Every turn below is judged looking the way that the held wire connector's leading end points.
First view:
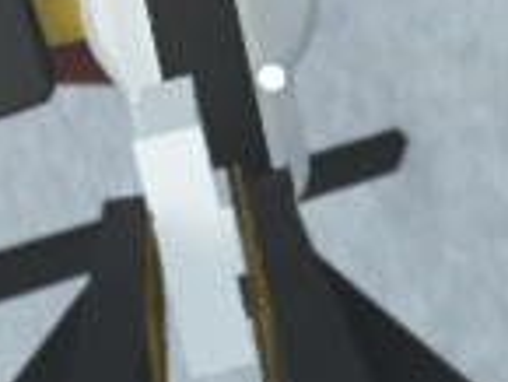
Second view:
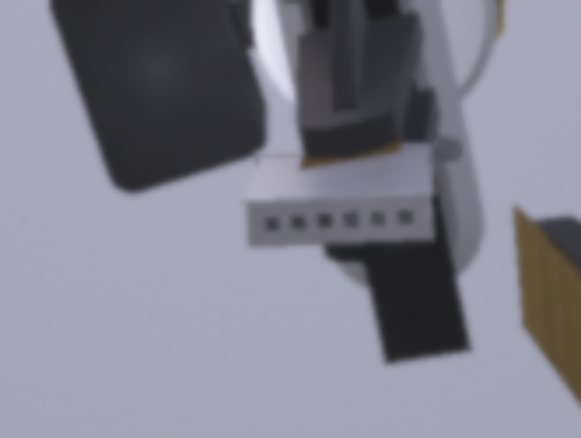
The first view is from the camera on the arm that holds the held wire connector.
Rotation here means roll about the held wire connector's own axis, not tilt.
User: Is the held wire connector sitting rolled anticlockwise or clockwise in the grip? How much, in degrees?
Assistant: anticlockwise, 7°
